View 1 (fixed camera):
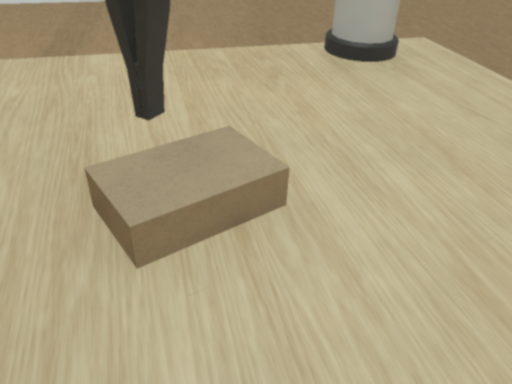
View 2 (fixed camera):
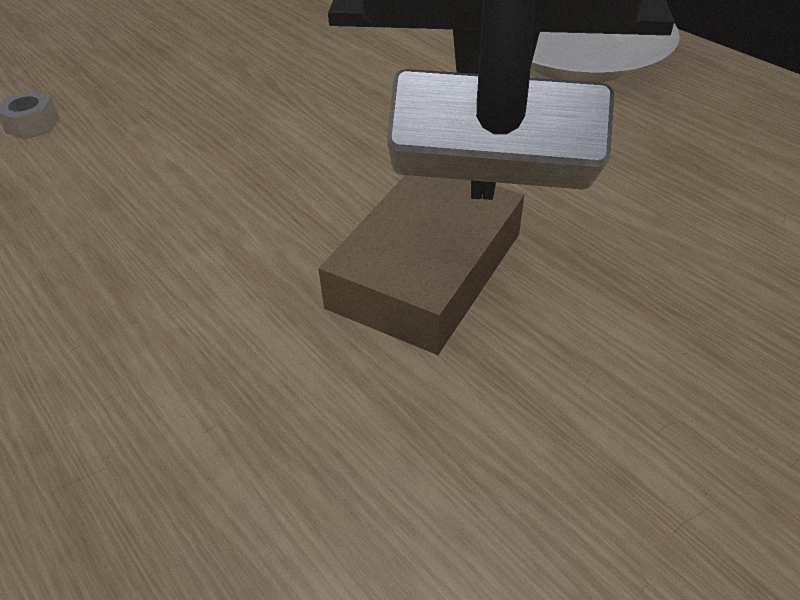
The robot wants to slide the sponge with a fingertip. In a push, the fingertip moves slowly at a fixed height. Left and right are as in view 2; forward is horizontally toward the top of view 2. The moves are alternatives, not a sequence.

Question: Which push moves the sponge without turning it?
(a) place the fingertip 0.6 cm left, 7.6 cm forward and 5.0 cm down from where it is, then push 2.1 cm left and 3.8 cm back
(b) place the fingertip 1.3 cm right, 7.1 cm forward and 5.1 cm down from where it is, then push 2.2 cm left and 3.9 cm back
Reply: (b)

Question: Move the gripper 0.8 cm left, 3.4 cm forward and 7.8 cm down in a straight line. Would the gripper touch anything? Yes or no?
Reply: Yes

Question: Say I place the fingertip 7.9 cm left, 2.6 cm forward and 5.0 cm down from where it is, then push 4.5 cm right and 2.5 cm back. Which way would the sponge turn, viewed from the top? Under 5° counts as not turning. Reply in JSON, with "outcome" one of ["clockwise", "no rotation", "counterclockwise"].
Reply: {"outcome": "counterclockwise"}
